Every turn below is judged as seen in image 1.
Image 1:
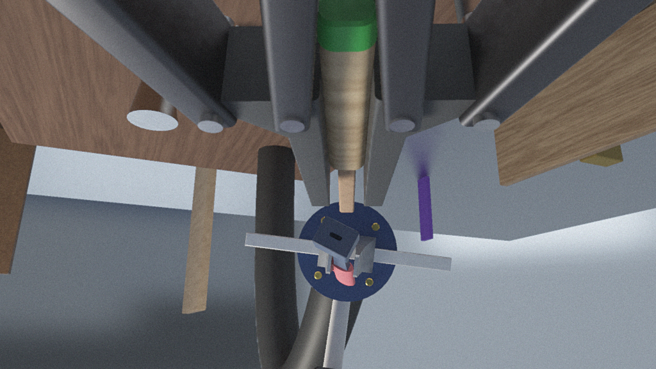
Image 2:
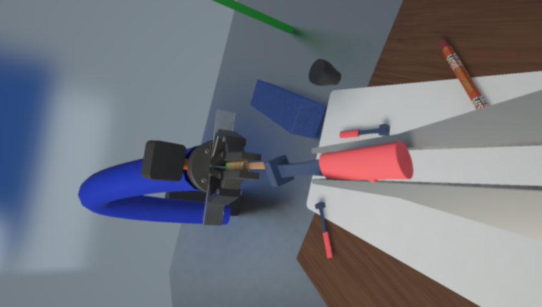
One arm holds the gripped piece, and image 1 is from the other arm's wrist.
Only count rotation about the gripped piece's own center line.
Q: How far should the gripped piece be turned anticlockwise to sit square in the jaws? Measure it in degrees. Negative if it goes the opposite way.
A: 21
